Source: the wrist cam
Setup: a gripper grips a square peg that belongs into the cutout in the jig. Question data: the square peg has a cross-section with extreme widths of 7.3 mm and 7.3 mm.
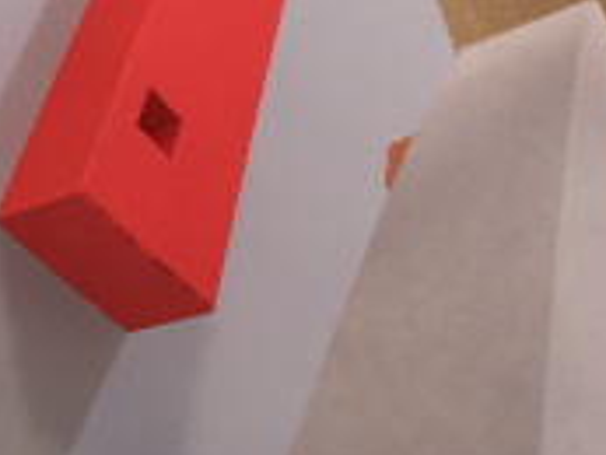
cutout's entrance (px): [160, 122]
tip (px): [400, 184]
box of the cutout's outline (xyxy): [136, 86, 182, 159]
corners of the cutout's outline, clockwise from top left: [150, 86], [182, 120], [170, 159], [136, 124]
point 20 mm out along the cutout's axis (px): [271, 79]
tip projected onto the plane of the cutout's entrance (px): [198, 247]

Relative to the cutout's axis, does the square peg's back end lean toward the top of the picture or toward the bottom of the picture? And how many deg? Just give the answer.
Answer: 5.2° up

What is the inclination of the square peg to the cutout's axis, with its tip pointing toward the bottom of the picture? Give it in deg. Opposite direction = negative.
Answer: 5.2

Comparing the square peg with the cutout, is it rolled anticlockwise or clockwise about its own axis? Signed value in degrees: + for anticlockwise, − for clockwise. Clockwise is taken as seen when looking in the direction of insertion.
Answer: -3.9

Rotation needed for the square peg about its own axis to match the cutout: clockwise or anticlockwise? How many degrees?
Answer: 3.9° anticlockwise

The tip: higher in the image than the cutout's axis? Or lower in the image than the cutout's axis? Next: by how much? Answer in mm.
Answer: 18.4 mm lower

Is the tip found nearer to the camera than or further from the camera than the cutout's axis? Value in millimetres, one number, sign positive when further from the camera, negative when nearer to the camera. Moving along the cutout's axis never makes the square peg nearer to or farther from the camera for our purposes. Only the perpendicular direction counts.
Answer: -1.6

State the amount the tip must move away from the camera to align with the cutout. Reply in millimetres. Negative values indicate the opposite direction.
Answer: 1.6
